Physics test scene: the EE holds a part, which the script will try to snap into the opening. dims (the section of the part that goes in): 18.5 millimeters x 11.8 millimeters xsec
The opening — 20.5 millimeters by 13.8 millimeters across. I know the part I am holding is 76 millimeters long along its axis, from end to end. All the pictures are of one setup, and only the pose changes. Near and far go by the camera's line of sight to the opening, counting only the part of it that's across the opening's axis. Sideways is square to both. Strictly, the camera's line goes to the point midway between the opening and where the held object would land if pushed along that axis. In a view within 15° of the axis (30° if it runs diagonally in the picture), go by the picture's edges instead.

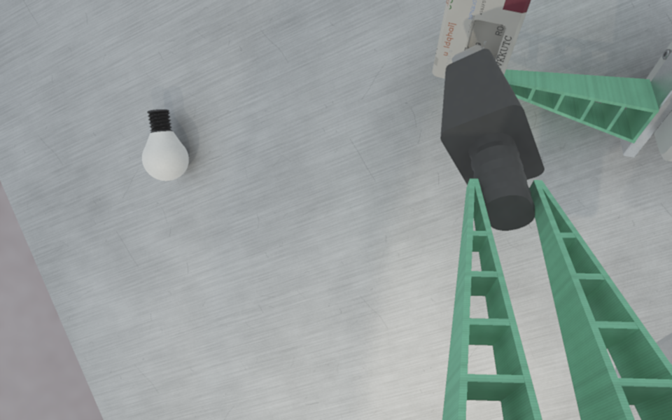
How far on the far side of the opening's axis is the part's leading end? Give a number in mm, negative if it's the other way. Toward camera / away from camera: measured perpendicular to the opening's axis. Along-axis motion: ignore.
-3.7
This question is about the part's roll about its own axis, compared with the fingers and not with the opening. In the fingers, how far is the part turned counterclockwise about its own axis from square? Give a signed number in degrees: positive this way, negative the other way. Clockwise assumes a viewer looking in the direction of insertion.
31
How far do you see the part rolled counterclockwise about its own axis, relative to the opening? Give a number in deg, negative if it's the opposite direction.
31
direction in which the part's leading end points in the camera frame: [0.03, -0.81, 0.58]
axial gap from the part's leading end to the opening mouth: 21.2 mm

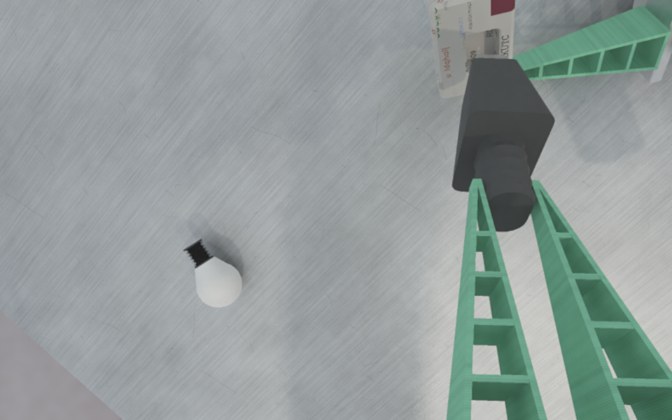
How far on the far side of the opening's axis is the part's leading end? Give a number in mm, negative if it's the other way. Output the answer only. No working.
-2.0
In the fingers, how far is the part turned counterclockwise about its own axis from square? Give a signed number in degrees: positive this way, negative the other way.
2
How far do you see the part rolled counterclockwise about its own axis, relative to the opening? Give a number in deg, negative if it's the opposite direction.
-13
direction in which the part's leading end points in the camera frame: [0.13, -0.78, 0.62]
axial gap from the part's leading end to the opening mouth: 14.0 mm

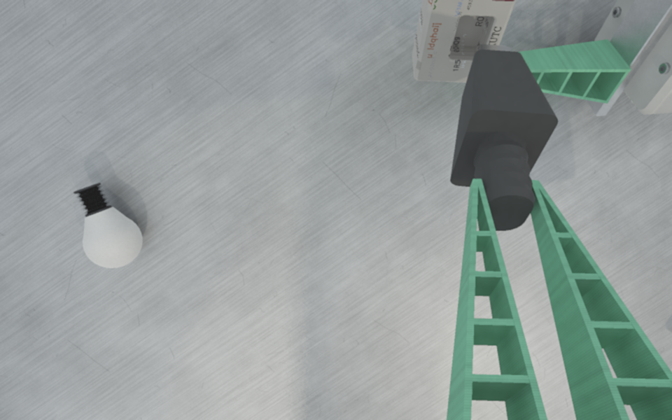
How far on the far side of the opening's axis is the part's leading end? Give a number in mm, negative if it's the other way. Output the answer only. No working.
6.3
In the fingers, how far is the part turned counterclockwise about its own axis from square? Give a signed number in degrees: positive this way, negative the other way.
0
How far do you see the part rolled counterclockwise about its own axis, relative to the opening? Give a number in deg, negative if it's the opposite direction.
1
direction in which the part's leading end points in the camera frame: [0.12, -0.82, 0.56]
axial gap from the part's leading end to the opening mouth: 8.3 mm

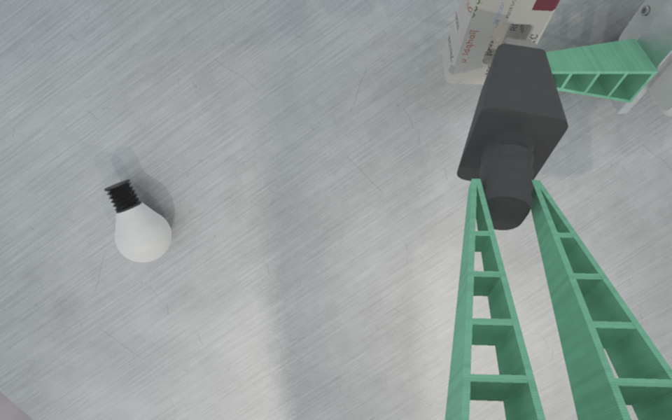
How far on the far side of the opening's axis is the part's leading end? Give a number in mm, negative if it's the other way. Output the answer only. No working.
-2.5
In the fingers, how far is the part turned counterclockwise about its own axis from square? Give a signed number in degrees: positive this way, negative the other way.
0
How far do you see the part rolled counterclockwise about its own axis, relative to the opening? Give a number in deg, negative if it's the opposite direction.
2
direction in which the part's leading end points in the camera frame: [0.25, -0.83, 0.50]
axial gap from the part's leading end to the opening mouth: 8.6 mm

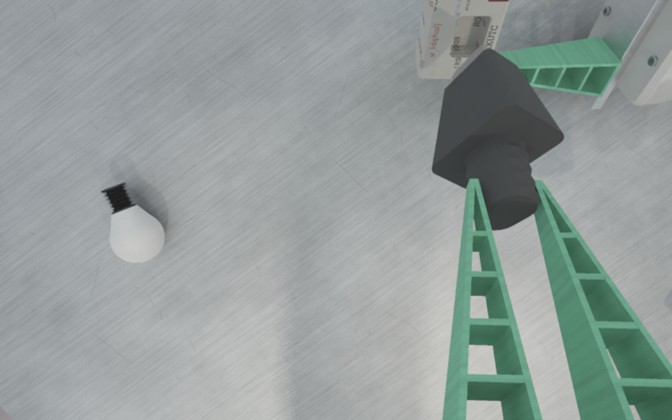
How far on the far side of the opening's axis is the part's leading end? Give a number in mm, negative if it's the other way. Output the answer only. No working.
-2.8
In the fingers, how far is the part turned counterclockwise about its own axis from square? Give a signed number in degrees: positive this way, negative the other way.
-31
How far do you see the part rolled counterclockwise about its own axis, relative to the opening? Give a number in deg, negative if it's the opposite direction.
-31
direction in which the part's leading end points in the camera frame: [0.07, -0.81, 0.58]
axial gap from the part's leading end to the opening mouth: 21.5 mm
